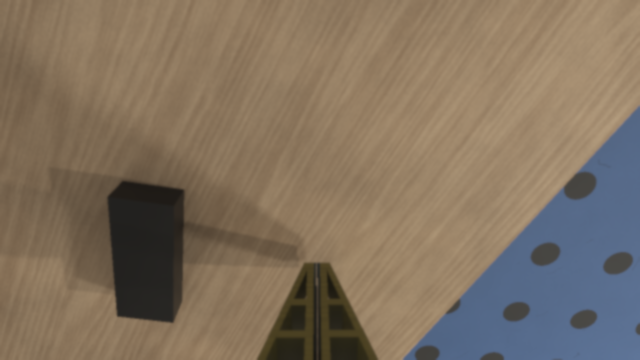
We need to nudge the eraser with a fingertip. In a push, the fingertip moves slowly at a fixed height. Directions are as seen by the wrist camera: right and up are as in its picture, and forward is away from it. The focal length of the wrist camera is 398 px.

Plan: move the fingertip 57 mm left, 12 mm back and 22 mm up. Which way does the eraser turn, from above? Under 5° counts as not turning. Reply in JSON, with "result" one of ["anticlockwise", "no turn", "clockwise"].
{"result": "anticlockwise"}

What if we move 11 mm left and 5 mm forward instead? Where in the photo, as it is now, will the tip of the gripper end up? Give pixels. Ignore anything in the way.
(287, 269)

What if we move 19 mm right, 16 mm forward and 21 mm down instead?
(362, 314)

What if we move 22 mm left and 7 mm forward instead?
(259, 268)
